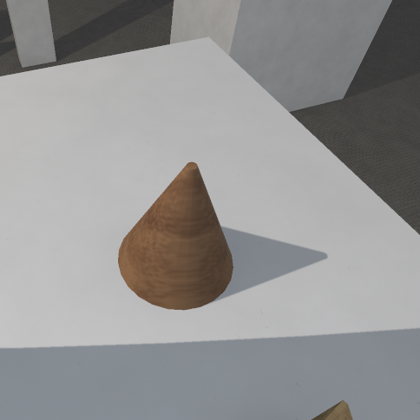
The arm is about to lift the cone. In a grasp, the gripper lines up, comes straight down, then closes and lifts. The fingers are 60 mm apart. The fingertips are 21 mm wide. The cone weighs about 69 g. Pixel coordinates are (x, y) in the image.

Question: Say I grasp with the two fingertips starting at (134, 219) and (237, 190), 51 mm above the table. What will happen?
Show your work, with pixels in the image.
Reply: Way in: clear.
The fingers overlap it by 26 mm from their tips.
Width at the pads: 27 mm
Once gripped, the pads press on it about 25° from head-on.
Weight: about 69 g
Center of mass: (178, 238), 1 mm horizontally from the middle of where it's gripped
The pads can hold that.
Answer: It's held firmly, and lifts cleanly.
